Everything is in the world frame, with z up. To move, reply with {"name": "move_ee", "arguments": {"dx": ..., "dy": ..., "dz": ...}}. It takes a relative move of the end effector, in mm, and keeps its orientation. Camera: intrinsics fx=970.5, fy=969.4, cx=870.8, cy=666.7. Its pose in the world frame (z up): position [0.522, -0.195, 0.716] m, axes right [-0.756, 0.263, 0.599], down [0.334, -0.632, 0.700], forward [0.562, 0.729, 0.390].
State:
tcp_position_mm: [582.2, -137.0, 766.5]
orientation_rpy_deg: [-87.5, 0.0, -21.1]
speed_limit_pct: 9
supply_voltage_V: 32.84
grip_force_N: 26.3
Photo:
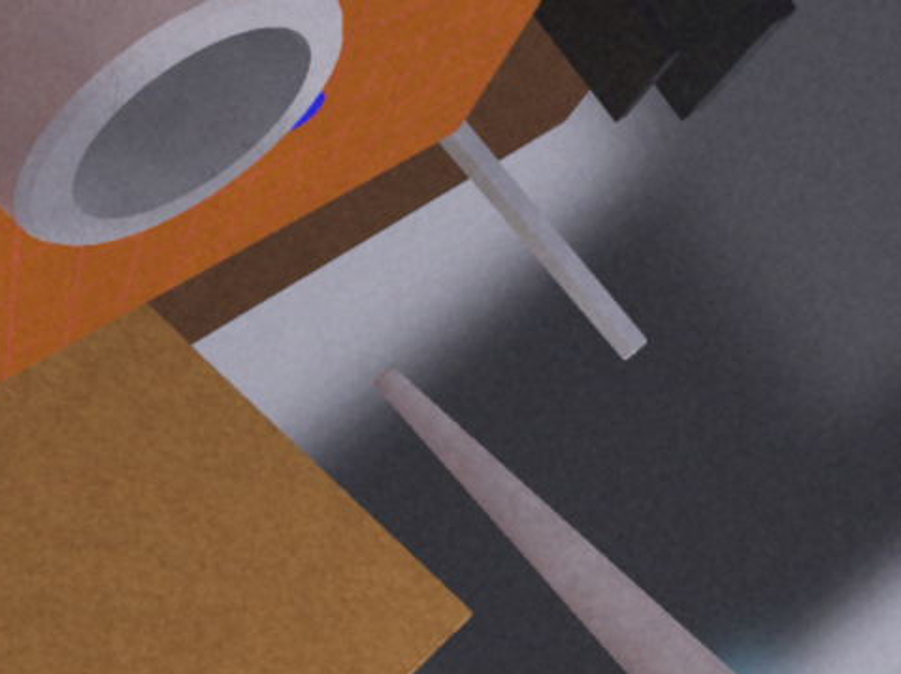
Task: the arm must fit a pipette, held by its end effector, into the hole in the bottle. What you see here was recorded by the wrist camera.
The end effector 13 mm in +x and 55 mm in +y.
{"name": "move_ee", "arguments": {"dx": 13.0, "dy": 55.0, "dz": 0.0}}
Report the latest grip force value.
26.3 N
